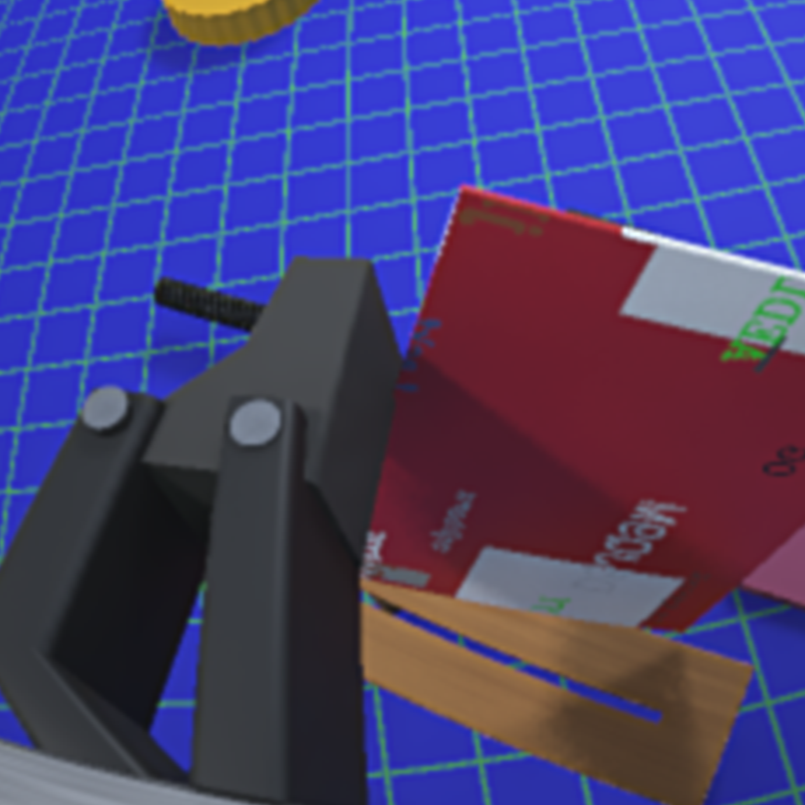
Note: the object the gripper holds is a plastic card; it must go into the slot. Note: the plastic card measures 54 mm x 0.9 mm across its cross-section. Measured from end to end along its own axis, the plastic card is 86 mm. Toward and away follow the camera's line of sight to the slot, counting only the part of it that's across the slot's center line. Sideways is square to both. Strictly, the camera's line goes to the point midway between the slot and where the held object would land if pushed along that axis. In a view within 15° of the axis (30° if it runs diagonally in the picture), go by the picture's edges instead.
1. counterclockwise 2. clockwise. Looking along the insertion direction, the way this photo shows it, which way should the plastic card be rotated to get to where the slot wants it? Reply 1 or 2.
2
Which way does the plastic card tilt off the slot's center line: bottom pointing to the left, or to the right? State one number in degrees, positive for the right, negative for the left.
-21
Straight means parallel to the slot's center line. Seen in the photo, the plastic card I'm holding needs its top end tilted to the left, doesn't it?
Yes
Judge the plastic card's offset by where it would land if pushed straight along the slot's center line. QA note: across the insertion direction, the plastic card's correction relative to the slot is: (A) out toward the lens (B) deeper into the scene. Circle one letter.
A
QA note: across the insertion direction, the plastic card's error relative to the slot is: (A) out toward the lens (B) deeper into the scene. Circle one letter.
B
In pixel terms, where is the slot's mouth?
(499, 656)
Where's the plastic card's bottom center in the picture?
(516, 607)
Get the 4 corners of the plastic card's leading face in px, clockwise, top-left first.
(349, 570), (674, 627), (674, 632), (348, 576)
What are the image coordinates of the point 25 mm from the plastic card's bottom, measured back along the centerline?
(562, 544)
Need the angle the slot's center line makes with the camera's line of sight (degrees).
19°
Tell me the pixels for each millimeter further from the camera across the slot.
5.8
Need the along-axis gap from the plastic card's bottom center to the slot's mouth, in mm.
12.4 mm
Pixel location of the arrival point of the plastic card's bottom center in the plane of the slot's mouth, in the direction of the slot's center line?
(528, 631)
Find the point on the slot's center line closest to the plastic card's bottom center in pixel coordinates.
(484, 633)
